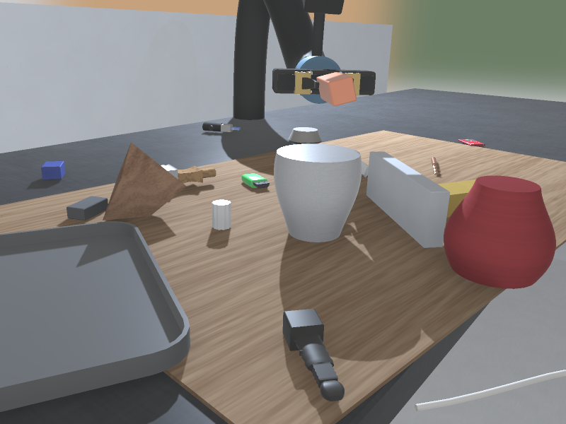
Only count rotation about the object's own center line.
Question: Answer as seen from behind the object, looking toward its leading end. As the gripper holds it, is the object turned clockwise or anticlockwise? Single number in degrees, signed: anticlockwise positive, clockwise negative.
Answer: -15.4
